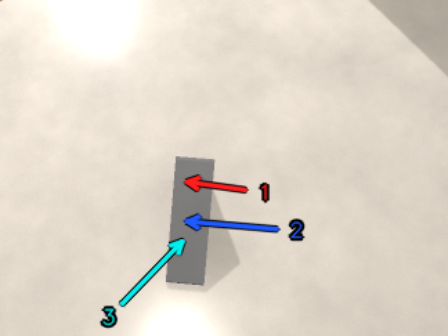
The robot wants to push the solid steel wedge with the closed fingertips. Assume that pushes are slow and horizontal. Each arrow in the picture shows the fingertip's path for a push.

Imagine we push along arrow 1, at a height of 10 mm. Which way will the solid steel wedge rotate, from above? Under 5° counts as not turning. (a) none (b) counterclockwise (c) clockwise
b
